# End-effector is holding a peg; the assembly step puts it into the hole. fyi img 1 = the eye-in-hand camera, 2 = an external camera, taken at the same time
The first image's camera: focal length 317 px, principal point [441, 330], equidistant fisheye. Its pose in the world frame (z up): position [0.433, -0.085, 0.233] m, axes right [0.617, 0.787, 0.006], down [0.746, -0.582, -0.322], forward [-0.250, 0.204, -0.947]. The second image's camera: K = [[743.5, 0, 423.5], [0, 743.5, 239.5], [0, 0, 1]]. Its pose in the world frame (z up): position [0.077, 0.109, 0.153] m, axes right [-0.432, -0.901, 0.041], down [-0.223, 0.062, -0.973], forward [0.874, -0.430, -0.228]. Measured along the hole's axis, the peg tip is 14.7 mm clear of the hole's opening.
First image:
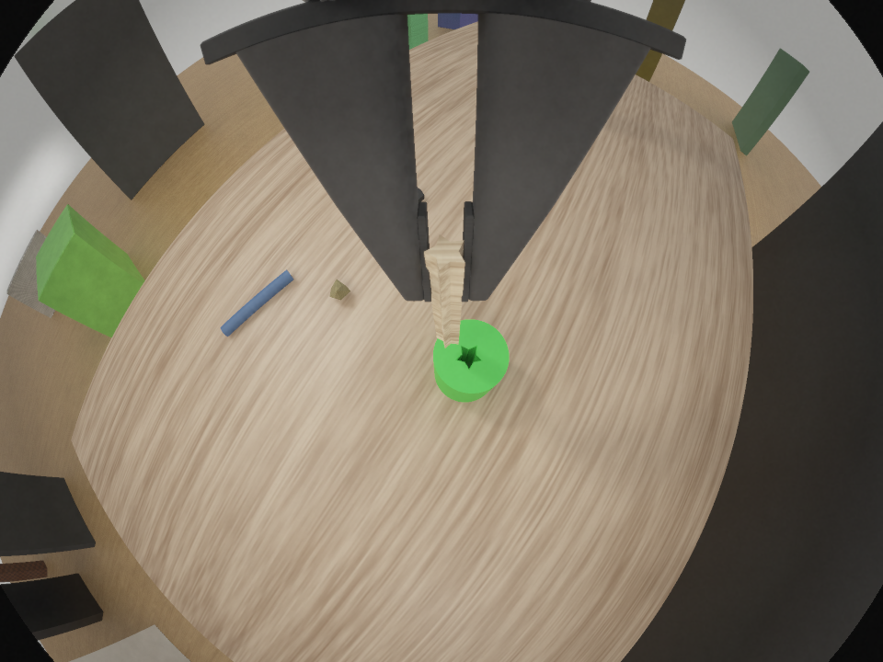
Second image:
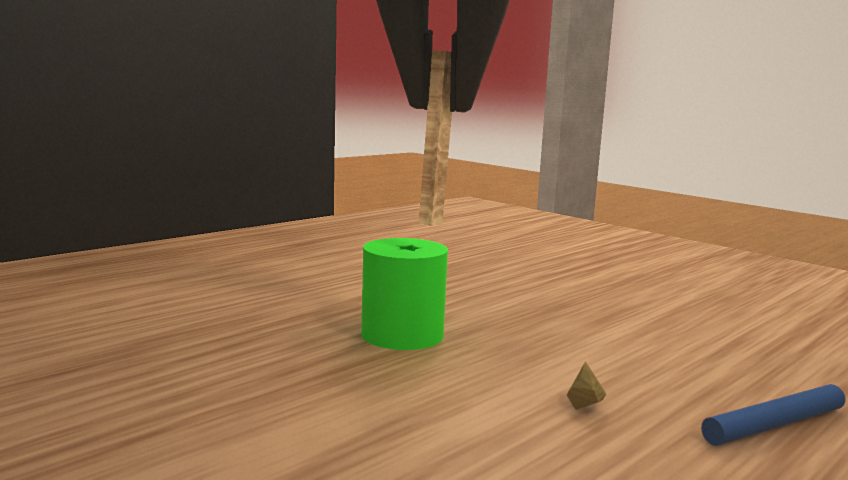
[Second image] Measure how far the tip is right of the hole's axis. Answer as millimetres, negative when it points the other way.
10.2

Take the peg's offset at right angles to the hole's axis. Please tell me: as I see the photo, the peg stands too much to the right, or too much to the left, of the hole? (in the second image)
Too much to the right

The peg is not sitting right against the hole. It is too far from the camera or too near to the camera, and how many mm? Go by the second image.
Too near to the camera, by 8.5 mm.

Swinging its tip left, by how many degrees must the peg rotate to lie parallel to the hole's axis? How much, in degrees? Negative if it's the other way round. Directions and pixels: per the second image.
-2

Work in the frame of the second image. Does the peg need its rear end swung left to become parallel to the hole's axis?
Yes

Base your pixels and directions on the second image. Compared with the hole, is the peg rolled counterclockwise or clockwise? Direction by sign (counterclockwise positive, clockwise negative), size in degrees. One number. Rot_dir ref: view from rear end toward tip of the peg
-17
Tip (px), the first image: [448, 337]
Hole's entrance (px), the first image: [469, 356]
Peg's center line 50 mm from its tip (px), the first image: [447, 298]
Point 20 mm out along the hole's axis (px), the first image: [472, 346]
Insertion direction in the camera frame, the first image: [-0.01, 0.32, 0.95]
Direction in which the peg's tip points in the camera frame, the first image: [0.03, 0.31, 0.95]
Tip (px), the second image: [429, 223]
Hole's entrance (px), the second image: [408, 247]
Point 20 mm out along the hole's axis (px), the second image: [409, 208]
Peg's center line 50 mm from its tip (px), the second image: [438, 120]
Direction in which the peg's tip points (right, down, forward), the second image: [-0.08, 0.97, 0.22]
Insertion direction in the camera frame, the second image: [-0.04, 0.97, 0.23]
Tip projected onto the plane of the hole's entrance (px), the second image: [428, 252]
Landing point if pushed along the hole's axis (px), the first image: [447, 345]

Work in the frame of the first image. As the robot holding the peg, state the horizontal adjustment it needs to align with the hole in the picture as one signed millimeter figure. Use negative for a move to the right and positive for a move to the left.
-12.8 mm

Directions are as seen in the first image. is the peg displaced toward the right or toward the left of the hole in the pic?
toward the left
